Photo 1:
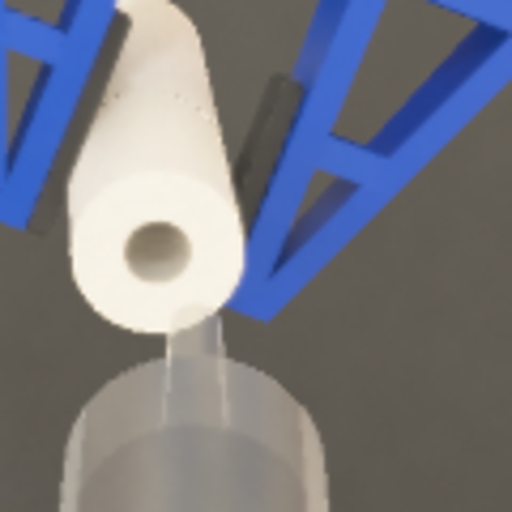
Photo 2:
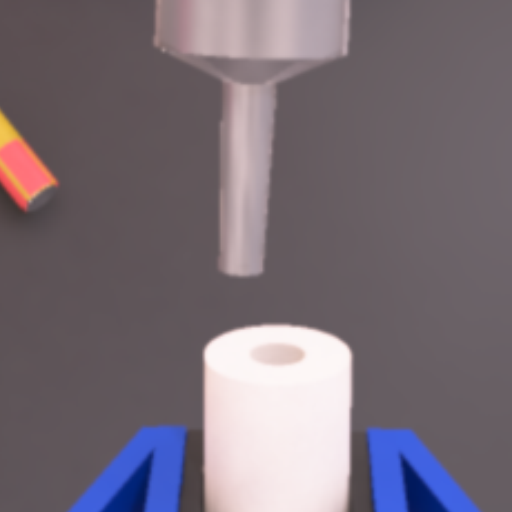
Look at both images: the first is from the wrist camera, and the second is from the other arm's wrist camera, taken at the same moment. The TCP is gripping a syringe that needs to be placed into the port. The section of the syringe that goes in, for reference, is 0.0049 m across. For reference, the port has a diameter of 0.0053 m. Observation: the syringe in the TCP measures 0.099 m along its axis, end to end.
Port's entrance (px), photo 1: (157, 252)
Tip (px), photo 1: (195, 327)
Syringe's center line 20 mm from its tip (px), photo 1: (194, 467)
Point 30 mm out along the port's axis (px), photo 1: (181, 428)
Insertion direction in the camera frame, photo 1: [-0.04, -0.26, 0.96]
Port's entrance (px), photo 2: (277, 354)
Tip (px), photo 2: (240, 270)
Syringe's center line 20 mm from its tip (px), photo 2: (250, 52)
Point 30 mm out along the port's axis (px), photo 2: (280, 28)
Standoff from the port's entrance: 7.3 mm
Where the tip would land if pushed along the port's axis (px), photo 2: (240, 345)
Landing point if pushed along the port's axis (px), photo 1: (189, 288)
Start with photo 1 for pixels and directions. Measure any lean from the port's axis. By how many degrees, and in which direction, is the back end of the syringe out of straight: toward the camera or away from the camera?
3.2°, away from the camera
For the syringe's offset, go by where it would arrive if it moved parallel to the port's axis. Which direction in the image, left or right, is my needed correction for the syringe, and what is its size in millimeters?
Left, 2.0 mm
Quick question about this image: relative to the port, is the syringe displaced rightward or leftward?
It's displaced rightward.
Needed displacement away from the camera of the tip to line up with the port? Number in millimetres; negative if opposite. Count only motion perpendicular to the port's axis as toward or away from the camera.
-3.3
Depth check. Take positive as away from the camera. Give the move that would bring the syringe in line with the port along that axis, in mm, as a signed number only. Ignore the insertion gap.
-3.3
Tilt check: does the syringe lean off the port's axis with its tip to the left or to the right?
Right
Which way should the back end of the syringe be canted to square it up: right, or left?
It should be canted right.
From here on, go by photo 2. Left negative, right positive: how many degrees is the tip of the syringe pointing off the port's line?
-2.2°
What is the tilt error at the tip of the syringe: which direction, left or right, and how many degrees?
Left, 2.2°
